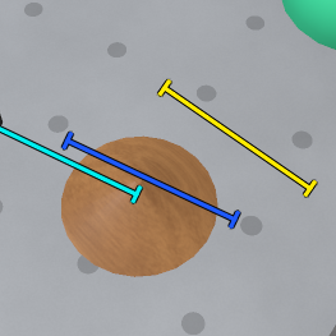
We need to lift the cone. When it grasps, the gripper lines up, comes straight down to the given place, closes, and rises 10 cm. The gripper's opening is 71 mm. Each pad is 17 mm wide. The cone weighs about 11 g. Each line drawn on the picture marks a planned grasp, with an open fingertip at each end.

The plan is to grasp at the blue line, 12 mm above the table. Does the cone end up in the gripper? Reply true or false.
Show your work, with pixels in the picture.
Open fingertips: [67, 140] and [234, 219]
Way in: clear.
The fingers overlap it by 6 mm from their tips.
They meet a corner or a slope.
That's too steep for friction to hold.
Answer: false
